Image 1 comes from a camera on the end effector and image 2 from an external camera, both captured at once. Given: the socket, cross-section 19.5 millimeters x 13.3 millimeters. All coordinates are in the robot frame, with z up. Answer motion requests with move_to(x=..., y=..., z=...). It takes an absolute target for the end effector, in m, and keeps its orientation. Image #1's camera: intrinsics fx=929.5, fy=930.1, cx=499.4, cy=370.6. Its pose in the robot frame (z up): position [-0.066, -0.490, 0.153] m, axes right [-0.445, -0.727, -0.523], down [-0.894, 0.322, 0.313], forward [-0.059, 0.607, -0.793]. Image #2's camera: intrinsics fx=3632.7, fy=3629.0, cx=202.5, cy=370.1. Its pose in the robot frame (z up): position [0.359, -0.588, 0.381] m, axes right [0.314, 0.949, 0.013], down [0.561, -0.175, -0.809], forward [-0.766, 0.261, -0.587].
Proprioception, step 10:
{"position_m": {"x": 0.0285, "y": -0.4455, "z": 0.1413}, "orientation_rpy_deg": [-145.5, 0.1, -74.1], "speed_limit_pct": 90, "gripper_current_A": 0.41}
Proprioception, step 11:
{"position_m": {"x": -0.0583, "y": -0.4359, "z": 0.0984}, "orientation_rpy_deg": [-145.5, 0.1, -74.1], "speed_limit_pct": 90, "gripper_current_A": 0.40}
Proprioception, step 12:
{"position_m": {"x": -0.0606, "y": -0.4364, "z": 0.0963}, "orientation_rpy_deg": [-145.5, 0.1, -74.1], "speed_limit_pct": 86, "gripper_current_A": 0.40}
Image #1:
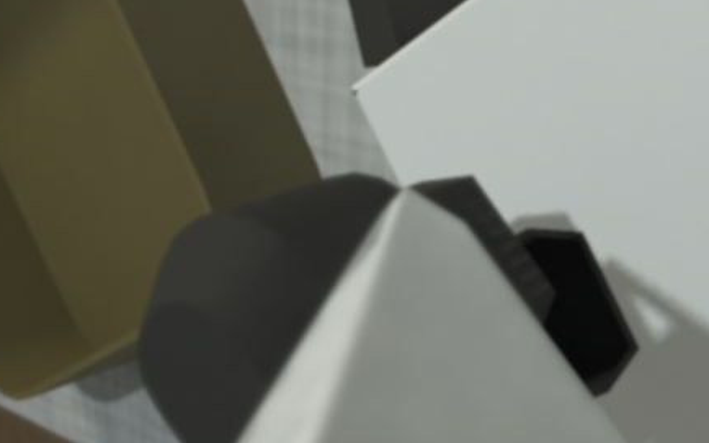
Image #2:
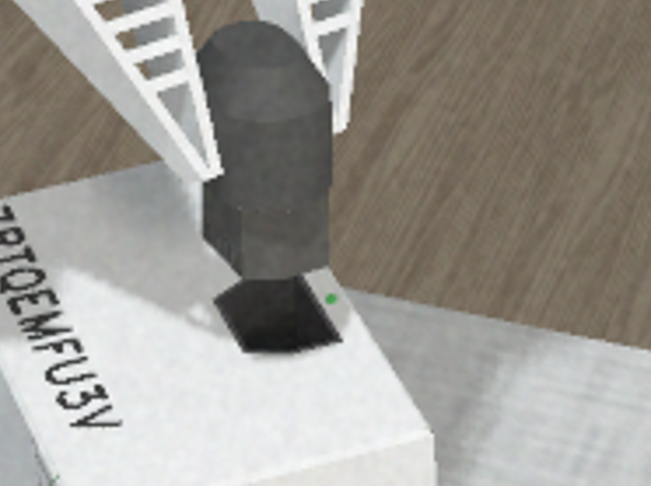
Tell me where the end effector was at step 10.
{"x": 0.0285, "y": -0.4455, "z": 0.1413}

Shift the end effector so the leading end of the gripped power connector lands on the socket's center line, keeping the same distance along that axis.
move_to(x=-0.0690, y=-0.4325, z=0.0966)
